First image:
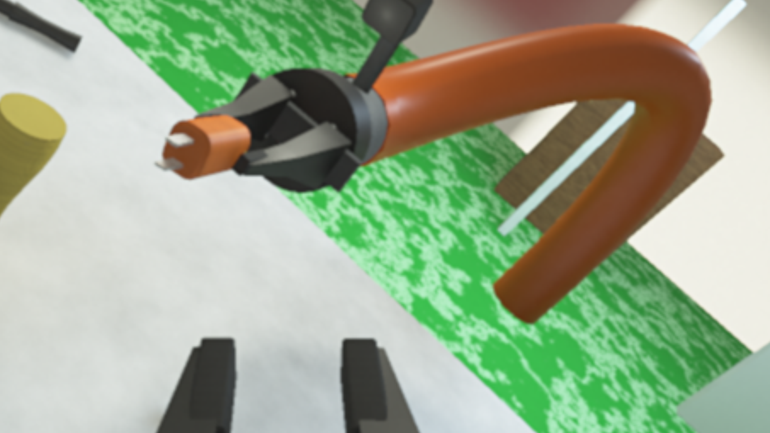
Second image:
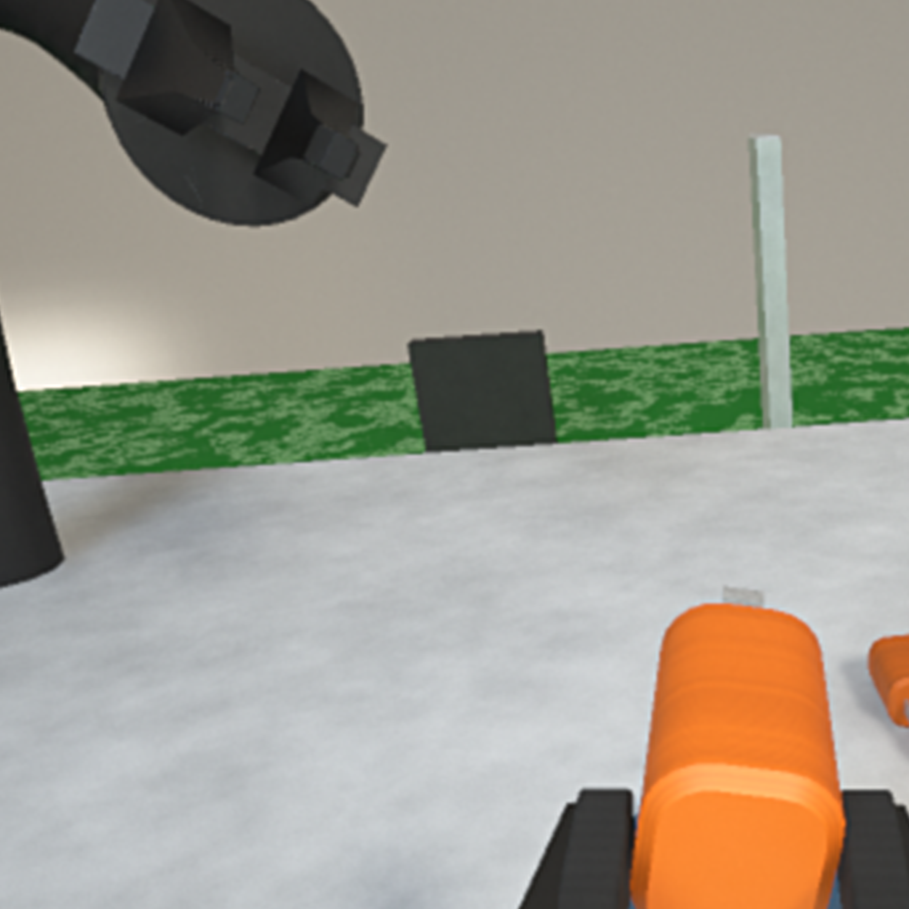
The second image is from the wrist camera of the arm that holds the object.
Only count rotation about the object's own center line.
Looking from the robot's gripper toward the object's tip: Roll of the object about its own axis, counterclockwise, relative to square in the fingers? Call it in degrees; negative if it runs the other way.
-8

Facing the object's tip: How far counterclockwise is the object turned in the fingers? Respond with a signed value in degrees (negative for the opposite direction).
+8

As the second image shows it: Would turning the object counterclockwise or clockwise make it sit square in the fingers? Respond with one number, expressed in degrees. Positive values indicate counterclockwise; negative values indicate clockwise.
+8
